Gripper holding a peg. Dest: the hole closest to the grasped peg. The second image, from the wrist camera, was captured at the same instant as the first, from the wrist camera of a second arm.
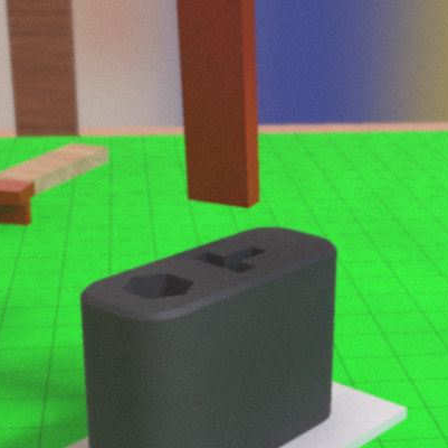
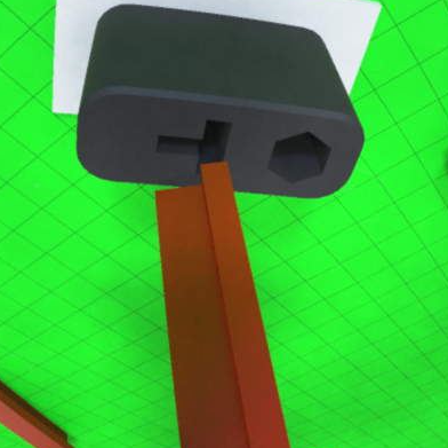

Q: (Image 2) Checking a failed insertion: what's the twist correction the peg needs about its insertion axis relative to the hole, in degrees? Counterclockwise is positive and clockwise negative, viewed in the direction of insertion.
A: -13°

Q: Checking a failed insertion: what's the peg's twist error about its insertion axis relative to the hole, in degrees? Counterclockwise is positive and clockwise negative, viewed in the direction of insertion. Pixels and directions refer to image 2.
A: 13°

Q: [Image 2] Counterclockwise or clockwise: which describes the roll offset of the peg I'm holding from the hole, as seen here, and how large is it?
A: Counterclockwise, 13°.

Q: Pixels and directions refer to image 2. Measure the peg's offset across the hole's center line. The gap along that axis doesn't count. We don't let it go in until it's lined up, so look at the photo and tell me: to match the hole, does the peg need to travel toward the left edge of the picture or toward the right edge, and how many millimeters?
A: Toward the right edge, 0.8 mm

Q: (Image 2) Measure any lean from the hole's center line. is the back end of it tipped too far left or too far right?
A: right

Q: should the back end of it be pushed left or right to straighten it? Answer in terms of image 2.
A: left

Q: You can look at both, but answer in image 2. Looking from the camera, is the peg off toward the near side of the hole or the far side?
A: Far side

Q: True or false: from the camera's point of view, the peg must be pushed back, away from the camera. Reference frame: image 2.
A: False

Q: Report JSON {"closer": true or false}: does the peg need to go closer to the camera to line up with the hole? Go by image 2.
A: {"closer": true}
